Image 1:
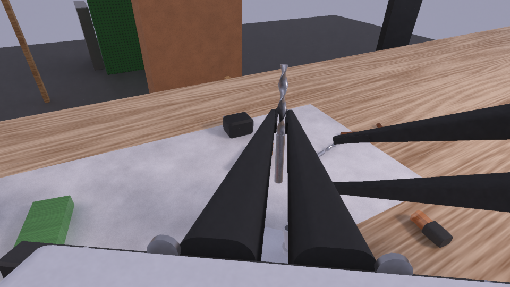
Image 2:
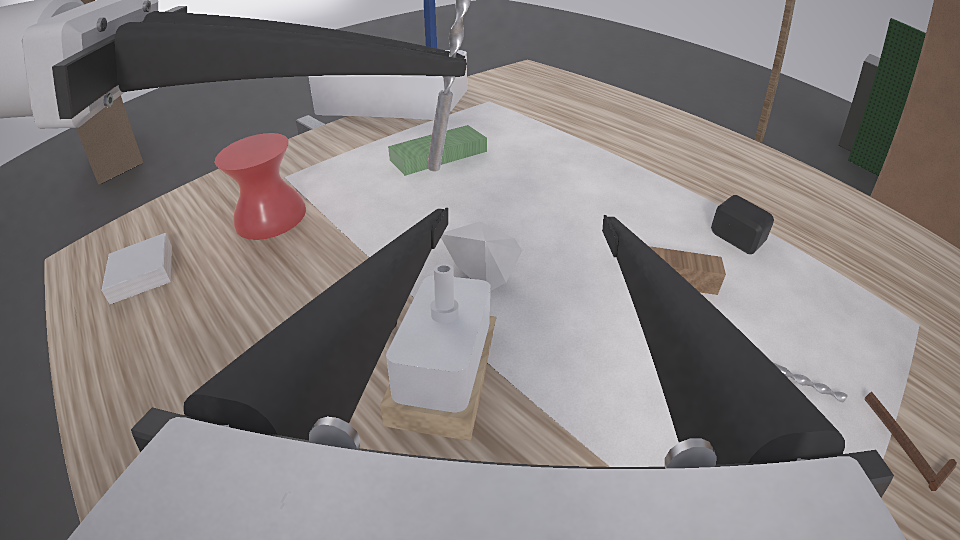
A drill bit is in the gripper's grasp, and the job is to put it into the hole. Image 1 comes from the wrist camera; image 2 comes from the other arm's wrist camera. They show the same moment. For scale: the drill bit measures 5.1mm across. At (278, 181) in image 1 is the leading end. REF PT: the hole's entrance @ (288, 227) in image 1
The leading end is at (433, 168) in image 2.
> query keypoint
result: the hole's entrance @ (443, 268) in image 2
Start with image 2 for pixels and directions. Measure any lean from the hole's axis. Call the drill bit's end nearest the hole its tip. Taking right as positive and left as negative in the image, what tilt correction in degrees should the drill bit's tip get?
9°
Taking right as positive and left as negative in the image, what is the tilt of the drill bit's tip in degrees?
-9°
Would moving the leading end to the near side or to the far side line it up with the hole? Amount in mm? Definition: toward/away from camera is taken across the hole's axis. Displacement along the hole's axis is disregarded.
Near side, 2.5 mm
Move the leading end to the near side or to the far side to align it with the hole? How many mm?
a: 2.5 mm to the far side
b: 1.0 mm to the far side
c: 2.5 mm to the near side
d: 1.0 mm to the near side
c
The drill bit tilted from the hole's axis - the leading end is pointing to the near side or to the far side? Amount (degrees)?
Far side, 7 degrees
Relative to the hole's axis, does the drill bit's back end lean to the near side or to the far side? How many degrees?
Near side, 7 degrees
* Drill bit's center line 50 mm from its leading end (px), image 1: (282, 101)
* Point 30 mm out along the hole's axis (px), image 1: (284, 194)
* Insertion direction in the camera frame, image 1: [0.14, 0.86, 0.49]
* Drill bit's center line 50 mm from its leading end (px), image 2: (455, 42)
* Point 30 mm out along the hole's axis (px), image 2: (442, 202)
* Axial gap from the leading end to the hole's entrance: 43.1 mm
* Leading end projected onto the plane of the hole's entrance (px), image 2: (435, 266)
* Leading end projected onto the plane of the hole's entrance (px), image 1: (284, 231)
